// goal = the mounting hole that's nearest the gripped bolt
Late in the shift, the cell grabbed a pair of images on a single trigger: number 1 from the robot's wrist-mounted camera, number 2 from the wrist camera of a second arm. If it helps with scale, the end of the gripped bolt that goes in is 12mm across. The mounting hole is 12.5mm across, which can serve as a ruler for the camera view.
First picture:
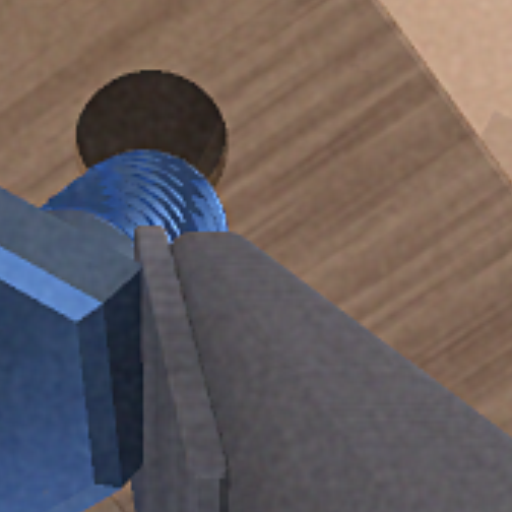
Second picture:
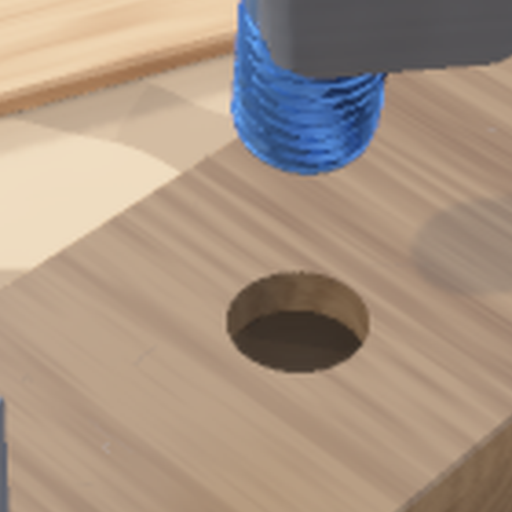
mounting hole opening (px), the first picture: (150, 145)
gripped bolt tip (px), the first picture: (151, 227)
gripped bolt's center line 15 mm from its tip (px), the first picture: (81, 287)
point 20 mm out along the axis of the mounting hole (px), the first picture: (151, 214)
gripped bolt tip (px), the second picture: (304, 115)
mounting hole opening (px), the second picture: (298, 321)
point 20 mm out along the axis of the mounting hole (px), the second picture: (303, 145)
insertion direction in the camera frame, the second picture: [-0.05, 0.74, 0.67]
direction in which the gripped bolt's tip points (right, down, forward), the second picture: [-0.11, 0.50, 0.86]
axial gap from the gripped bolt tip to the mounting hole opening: 0.023 m
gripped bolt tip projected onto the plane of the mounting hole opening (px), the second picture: (298, 321)
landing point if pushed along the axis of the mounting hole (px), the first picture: (150, 146)

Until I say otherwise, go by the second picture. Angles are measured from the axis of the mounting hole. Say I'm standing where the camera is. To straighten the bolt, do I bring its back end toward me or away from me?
Away

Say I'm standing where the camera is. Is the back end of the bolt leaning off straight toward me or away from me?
Toward

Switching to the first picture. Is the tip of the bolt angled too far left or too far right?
Too far right

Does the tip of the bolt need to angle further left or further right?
Further left
